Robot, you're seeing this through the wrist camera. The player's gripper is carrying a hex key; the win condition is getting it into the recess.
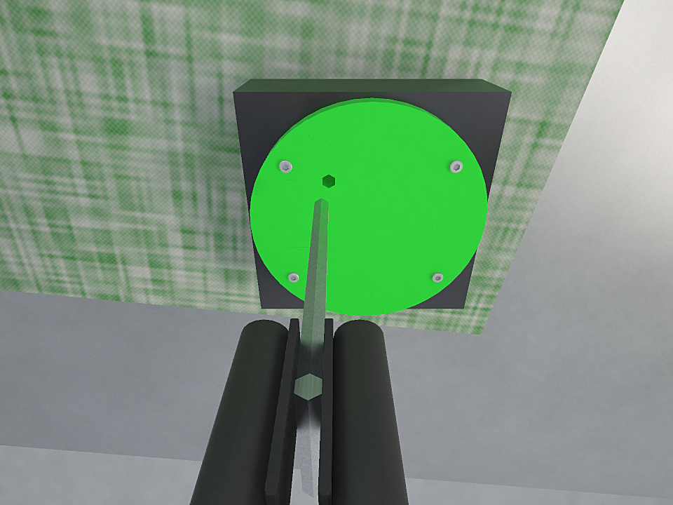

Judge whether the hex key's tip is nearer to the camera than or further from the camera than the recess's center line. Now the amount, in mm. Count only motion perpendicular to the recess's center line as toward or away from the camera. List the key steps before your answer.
Leading end at (321, 205), recess at (328, 181)
Gap along the axis ≈ 30.5 mm
Pushed straight in, it lands at (324, 173)
Its miss has a component of 7.9 px nearer to the camera
Scale that way ≈ 2.39 px/mm
Offset = 7.9 / 2.39 = 3.3 mm
Answer: Nearer, 3.3 mm
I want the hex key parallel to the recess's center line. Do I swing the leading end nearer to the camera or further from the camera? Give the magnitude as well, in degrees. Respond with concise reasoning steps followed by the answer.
Leading end at (321, 205)
50 mm back along its center line: (315, 300)
If it were straight, that would be at (314, 300)
The difference has a component of 0.1 px nearer to the camera
At about 3.59 px/mm, that's 0.1 / 3.59 = 0.0 mm
Its rear end leans asin(0.0 / 50) = 0° that way
Answer: 0 degrees
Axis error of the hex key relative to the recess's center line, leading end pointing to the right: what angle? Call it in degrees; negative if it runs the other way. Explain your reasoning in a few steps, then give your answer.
Leading end at (321, 205)
50 mm back along its center line: (315, 300)
If it were straight, that would be at (314, 300)
The difference has a component of 1.4 px to the right
At about 4.57 px/mm, that's 1.4 / 4.57 = 0.3 mm
Its rear end leans asin(0.3 / 50) = 0° that way
Answer: 0
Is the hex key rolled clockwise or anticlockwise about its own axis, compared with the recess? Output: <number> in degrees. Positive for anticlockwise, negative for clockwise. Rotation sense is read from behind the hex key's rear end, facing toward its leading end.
0
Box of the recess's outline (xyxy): [322, 174, 335, 187]
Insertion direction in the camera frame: [0.00, -0.52, 0.85]
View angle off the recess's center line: 21 degrees
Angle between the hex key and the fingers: 0 degrees
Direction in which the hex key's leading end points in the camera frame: [-0.01, -0.52, 0.85]
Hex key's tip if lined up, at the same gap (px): (327, 214)
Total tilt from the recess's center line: 0 degrees
